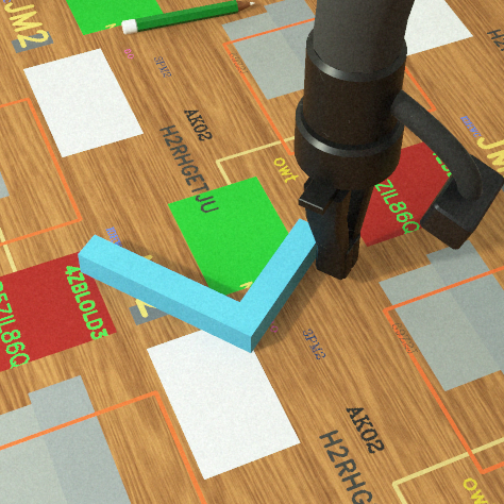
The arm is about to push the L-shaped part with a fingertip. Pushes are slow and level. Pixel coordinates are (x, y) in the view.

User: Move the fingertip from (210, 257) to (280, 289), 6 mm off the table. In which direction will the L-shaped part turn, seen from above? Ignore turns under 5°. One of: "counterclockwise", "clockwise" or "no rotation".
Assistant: clockwise
